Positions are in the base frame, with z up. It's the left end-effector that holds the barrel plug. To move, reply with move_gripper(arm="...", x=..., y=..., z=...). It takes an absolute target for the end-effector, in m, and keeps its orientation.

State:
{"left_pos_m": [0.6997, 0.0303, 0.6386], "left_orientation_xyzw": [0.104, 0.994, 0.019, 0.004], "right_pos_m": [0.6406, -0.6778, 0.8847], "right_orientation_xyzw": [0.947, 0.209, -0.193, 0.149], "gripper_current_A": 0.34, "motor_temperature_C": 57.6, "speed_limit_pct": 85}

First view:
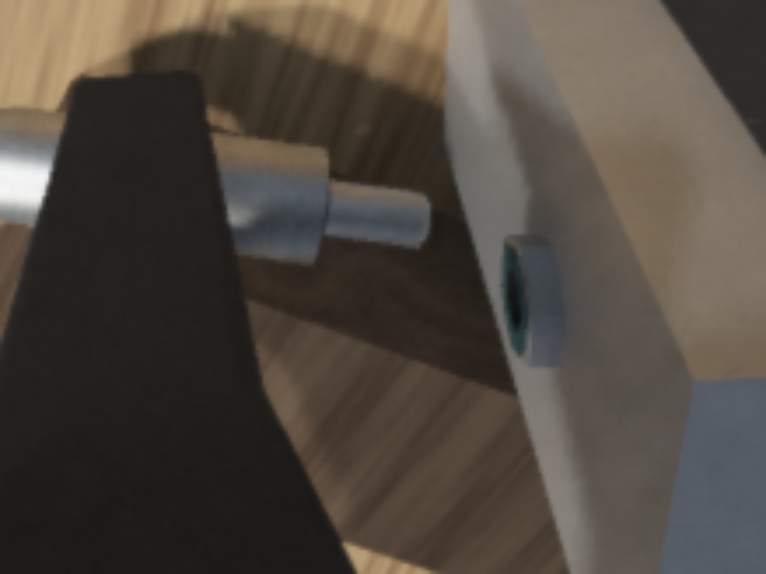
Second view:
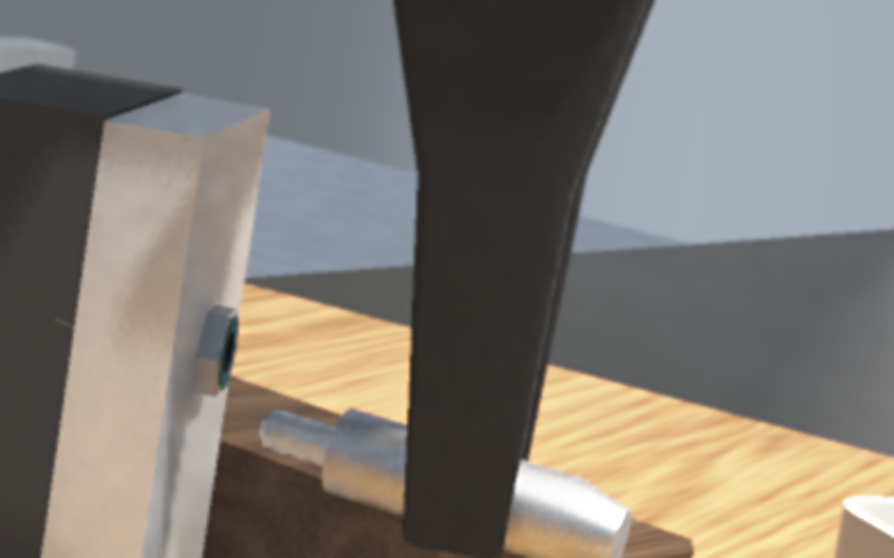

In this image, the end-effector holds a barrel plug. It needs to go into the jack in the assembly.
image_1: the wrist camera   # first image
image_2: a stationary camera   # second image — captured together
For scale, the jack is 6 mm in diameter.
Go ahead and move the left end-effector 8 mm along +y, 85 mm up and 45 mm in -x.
move_gripper(arm="left", x=0.6547, y=0.0383, z=0.7236)
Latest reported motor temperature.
57.6 C
